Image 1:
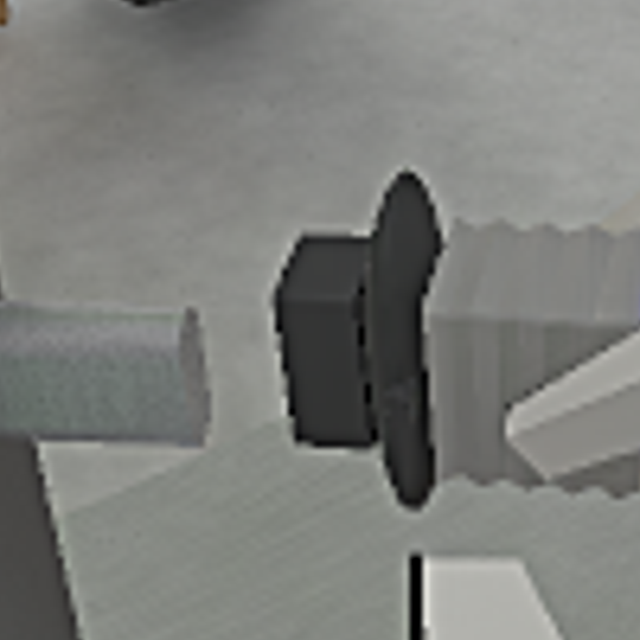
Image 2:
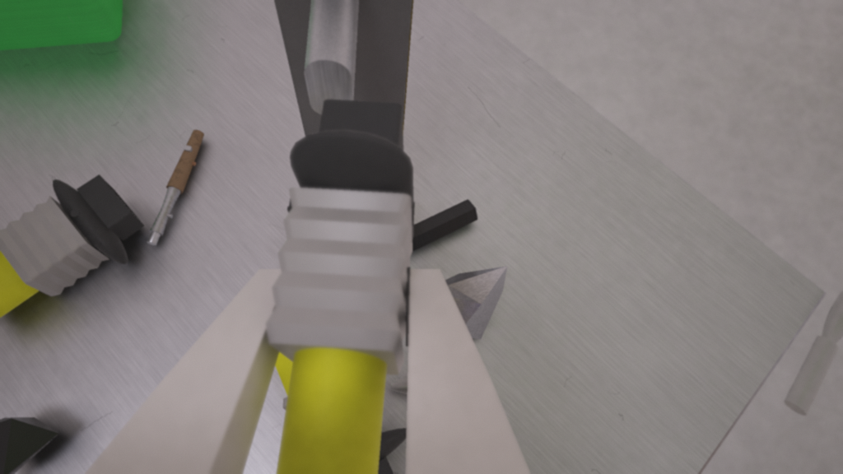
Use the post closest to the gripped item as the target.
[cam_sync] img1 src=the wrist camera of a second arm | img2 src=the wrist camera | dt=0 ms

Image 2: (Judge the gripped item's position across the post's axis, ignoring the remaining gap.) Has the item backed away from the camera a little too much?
No
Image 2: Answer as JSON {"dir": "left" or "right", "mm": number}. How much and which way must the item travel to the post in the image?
{"dir": "left", "mm": 10}
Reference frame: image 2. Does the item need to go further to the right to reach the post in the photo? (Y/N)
N
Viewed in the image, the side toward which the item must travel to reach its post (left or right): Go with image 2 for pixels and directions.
Left
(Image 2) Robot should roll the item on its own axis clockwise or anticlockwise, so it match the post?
clockwise
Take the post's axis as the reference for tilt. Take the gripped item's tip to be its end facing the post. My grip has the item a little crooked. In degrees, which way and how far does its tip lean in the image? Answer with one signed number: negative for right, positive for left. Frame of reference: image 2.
-4°
